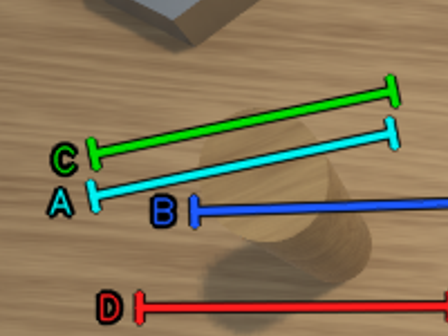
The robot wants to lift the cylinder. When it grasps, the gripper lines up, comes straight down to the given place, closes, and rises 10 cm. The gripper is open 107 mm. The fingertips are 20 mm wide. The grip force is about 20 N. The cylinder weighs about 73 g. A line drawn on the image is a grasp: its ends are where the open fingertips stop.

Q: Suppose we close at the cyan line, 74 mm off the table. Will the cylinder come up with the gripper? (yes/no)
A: no
